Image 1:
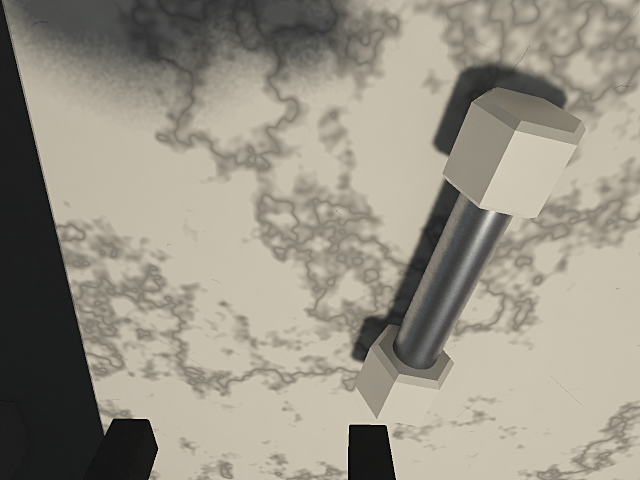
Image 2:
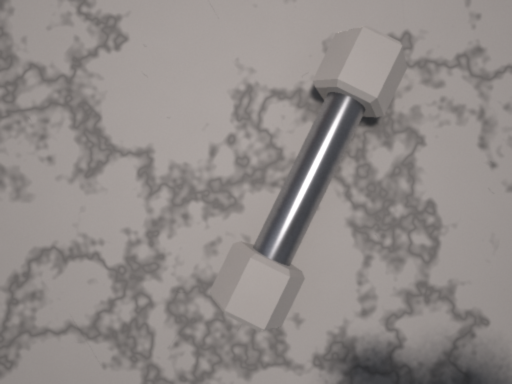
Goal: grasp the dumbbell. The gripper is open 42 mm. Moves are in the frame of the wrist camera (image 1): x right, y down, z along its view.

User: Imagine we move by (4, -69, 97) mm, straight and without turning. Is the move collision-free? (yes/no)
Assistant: yes
